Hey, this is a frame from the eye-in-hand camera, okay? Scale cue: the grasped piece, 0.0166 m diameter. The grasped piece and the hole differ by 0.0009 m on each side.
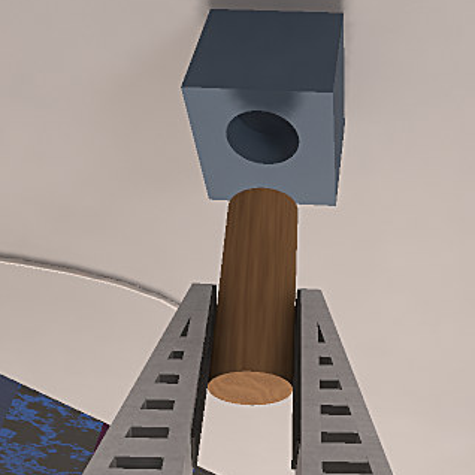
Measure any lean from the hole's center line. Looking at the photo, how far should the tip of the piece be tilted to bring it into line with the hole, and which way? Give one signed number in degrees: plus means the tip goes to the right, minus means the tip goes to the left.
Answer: 6°

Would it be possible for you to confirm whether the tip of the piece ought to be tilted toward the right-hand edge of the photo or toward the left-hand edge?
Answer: It ought to be tilted toward the right-hand edge.

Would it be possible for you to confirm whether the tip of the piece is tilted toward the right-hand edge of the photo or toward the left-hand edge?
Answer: It is tilted toward the left-hand edge.

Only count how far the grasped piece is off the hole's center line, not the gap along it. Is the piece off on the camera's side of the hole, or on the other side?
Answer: the other side

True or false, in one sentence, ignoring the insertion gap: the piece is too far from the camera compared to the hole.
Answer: True, it is too far from the camera.

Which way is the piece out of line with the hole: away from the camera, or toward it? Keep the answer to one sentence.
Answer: It is out of line away from the camera.

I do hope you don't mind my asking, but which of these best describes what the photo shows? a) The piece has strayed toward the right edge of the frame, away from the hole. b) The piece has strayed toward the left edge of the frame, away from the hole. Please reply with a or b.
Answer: a

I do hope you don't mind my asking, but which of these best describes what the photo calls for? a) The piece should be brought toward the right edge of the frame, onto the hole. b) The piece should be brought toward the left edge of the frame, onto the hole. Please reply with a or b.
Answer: b
